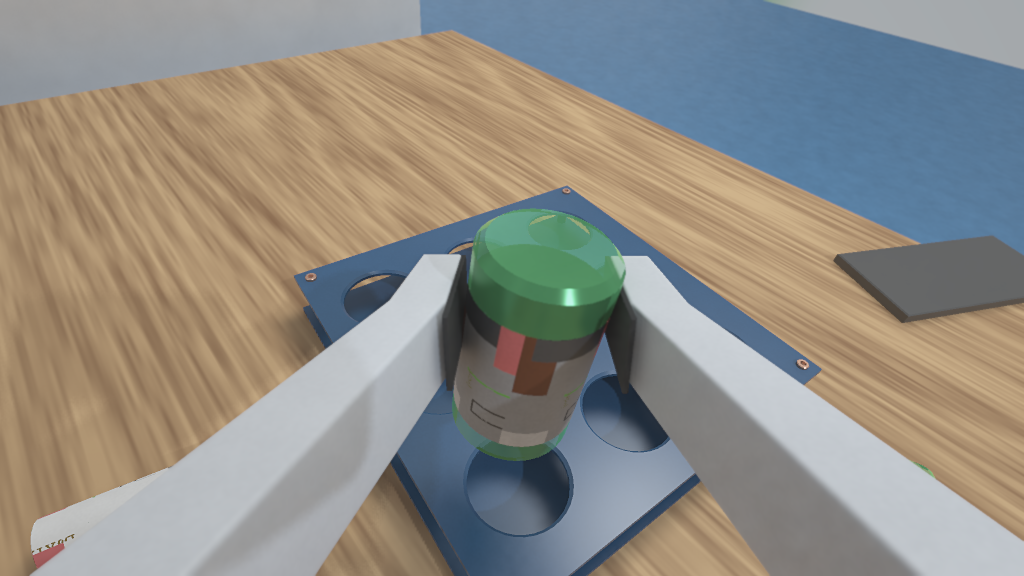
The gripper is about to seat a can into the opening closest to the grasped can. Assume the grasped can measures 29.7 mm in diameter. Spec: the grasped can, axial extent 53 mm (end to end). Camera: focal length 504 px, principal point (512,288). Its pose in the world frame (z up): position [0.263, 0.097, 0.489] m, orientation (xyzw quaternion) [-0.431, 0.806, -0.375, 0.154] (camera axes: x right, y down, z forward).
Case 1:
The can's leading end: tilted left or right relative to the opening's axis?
Left

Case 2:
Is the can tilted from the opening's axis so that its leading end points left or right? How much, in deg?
4° left

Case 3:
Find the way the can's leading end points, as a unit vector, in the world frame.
[0.01, 0.09, -1.00]

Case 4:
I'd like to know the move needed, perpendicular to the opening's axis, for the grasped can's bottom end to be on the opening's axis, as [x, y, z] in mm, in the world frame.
[-3.2, -4.3, 0.0]

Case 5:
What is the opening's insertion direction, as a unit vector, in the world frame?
[0.00, 0.00, -1.00]

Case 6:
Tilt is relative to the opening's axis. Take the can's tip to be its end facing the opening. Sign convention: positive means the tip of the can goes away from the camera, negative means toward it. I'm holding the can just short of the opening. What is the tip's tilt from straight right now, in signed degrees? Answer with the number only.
-3

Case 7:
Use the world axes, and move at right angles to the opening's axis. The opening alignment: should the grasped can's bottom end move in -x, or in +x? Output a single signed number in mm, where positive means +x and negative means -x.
-3.2
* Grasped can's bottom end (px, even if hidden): (509,412)
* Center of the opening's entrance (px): (518,479)
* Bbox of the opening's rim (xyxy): [466, 433, 570, 533]
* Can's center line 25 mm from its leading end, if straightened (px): (517,348)
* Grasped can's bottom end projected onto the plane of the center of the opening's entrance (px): (501,478)
